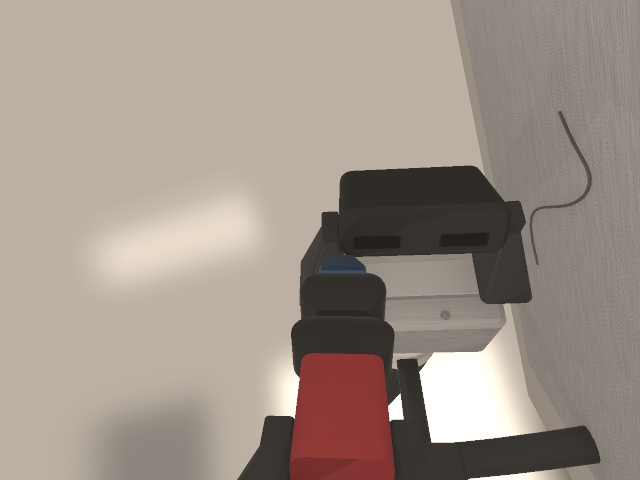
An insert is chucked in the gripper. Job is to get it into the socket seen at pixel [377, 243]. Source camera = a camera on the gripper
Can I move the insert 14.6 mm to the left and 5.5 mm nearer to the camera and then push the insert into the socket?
No. That move goes the wrong way. Turn the insert 3° anticlockwise, as seen from its rear end. Shift the insert 14.6 mm to the right and 5.5 mm nearer to the camera. Then guide it straight in.
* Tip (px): [342, 257]
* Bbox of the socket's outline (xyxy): [354, 237, 401, 250]
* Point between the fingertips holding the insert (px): [341, 431]
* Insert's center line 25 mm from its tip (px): [342, 293]
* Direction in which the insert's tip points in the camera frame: [0.05, -0.50, 0.86]
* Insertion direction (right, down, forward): [0.05, -0.50, 0.86]
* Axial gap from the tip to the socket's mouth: 0.2 mm
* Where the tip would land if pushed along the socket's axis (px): [342, 257]
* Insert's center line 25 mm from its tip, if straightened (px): [342, 293]
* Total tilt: 0°
